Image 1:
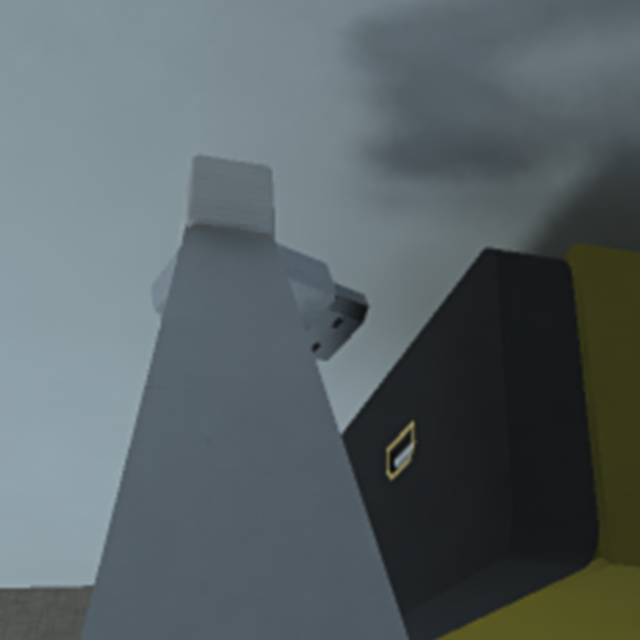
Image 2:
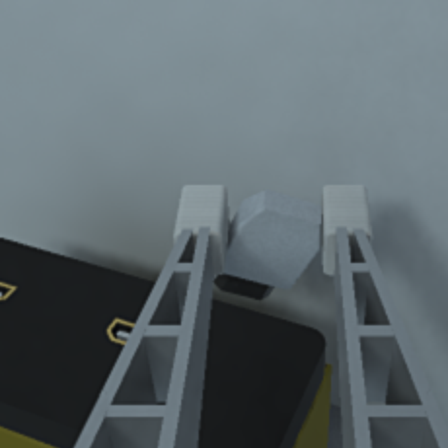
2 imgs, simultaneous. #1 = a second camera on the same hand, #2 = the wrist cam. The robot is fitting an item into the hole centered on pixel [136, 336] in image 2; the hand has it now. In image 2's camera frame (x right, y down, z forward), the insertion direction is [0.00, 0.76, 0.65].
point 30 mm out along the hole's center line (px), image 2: [117, 249]
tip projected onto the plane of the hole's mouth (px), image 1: [449, 347]
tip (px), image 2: [240, 288]
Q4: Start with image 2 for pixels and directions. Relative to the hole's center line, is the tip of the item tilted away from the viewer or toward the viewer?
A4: away
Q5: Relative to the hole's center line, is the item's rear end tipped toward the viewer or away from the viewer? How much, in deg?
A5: 16° toward
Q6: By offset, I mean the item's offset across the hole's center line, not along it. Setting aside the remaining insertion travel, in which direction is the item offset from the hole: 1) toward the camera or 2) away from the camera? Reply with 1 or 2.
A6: 1
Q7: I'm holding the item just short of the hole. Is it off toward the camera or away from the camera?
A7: It's off toward the camera.
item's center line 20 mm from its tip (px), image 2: [271, 241]
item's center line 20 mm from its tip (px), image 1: [243, 296]
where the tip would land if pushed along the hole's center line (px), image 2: [244, 338]
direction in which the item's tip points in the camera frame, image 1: [0.82, 0.29, 0.49]
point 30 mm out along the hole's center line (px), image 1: [240, 432]
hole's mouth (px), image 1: [400, 453]
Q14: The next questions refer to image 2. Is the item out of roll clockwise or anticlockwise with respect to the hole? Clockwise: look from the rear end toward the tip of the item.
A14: anticlockwise
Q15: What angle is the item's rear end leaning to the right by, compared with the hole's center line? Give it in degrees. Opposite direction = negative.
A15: +20
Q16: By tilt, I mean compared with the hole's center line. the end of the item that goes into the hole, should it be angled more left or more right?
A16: right
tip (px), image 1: [343, 332]
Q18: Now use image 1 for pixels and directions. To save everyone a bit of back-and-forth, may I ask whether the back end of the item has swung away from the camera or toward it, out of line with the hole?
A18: Toward
